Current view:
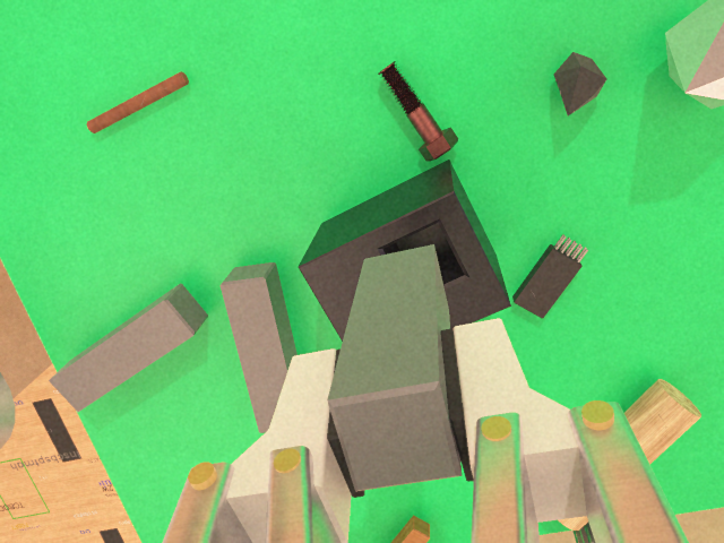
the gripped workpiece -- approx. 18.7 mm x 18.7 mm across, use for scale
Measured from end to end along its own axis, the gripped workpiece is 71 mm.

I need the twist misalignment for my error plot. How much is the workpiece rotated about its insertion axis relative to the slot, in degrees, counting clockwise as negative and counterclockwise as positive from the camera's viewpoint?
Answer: -14°

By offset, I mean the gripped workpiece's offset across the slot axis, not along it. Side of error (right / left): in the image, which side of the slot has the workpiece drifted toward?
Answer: Left

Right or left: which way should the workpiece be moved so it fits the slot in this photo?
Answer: right

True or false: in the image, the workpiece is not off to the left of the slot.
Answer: False

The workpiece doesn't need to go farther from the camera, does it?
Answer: Yes, it does.

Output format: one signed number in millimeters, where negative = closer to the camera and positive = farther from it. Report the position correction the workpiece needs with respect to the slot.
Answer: 7
